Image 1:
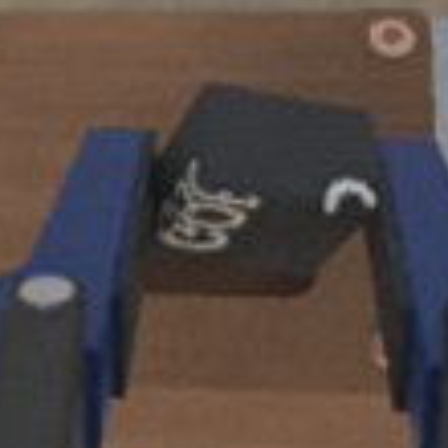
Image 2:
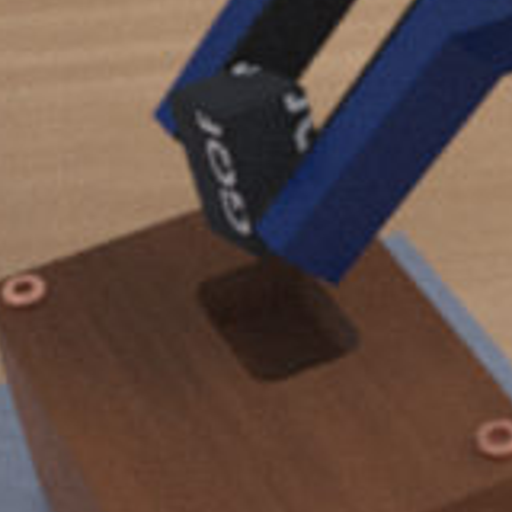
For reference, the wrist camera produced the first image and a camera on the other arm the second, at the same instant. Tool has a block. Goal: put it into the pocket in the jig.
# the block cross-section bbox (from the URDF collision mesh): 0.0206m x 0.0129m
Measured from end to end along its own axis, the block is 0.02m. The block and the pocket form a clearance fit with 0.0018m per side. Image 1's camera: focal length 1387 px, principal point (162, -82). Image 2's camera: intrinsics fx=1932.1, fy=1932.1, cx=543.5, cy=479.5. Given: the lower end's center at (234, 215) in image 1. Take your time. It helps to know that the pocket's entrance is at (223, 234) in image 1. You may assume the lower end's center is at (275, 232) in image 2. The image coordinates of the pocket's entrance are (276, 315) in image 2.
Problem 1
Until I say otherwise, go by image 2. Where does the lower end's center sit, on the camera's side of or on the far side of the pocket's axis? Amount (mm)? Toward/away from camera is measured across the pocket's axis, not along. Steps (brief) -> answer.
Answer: Image 2: lower end at (275, 232), pocket at (276, 315)
Image 1: lower end at (234, 215), pocket at (223, 234)
Let g be the gap along the axis, d the offset away from image 2's camera, and s the offset to the right in image 2
s ≈ 1.6 mm
In image 2 it looks 11.1 mm out along the axis: 0.75 g + 0.67 d = 11.1
In image 1 it looks 1.8 mm out along the axis: 0.4 g - 0.53 d - 0.75 s = 1.8
Solving: g = 11.9 mm, d = 3.3 mm
Final answer: far side, 3.3 mm
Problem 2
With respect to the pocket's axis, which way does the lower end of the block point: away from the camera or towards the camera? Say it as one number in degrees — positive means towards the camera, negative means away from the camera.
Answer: 22
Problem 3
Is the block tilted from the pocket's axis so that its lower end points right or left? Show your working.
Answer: Lower end at (275, 232)
20 mm back along its center line: (233, 89)
If it were straight, that would be at (256, 110)
The difference has a component of 19.7 px left
At about 7.86 px/mm, that's 19.7 / 7.86 = 2.5 mm
Its back end leans asin(2.5 / 20) = 7° that way, so its lower end points right
Final answer: right
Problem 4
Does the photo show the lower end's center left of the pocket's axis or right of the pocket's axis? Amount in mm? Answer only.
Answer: right, 1.6 mm
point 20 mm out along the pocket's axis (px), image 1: (206, 164)
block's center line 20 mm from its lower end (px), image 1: (290, 146)
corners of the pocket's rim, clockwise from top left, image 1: (136, 174), (319, 176), (317, 299), (124, 294)
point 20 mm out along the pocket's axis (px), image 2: (258, 201)
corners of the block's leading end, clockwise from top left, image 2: (214, 231), (287, 204), (339, 232), (263, 261)
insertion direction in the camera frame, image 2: [0.02, 0.68, 0.73]
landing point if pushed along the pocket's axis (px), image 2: (285, 298)
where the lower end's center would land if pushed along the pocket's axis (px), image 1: (243, 254)
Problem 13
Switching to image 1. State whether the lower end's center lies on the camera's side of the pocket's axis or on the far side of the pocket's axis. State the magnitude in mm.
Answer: camera's side, 3.3 mm
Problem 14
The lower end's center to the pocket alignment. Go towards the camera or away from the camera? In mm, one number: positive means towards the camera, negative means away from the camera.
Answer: -3.3
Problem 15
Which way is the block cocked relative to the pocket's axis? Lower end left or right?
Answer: left
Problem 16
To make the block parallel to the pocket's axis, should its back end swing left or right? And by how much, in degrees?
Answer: left, 22°
